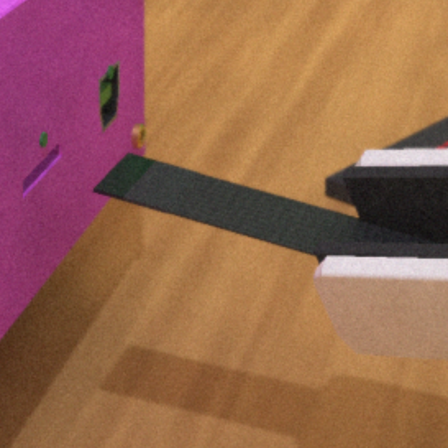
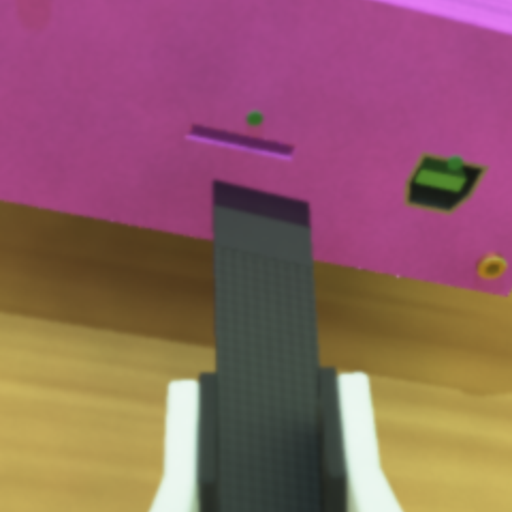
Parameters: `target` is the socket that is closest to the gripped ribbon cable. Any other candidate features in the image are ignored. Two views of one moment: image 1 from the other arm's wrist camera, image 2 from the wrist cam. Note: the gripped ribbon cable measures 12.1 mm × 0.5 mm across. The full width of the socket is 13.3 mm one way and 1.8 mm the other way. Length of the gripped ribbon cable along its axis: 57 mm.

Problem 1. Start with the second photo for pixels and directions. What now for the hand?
Swing the gripped ribbon cable's back end 7° right and 5° toward the camera, pivoting on its leading end. Move the gripped ribbon cable 1.0 mm left. Then push it straight in.
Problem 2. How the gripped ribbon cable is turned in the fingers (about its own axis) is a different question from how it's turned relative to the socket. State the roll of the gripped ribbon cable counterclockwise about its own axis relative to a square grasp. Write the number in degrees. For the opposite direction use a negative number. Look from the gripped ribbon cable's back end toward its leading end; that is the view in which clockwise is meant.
-23
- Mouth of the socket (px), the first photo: (43, 168)
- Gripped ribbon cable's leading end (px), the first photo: (110, 171)
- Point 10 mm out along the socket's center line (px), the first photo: (116, 177)
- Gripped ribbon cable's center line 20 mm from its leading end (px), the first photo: (259, 214)
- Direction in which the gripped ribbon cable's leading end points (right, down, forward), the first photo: [-0.92, -0.22, 0.31]
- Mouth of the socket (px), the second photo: (242, 142)
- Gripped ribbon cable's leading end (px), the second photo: (261, 192)
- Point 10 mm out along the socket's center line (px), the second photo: (253, 197)
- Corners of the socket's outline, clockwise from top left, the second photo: (193, 125), (295, 147), (290, 158), (188, 136)
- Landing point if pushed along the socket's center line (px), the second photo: (251, 142)
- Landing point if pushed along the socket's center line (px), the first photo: (45, 163)
